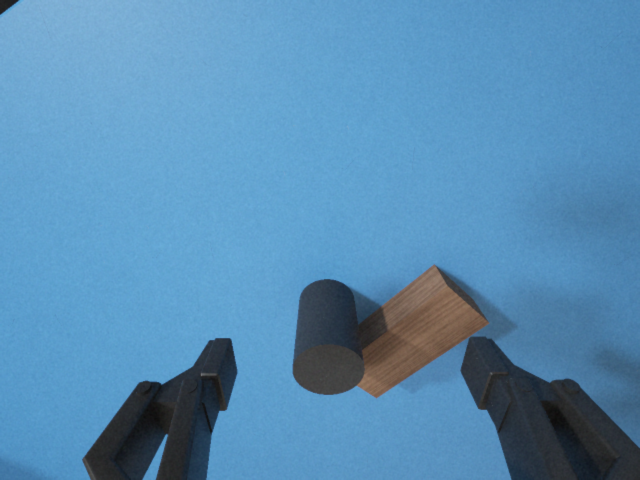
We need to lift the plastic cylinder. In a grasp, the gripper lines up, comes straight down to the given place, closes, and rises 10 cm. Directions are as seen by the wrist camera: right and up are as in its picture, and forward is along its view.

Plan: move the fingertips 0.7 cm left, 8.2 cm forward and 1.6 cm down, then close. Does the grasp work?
Yes

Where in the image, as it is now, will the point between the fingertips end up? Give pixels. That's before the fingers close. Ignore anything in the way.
(327, 333)
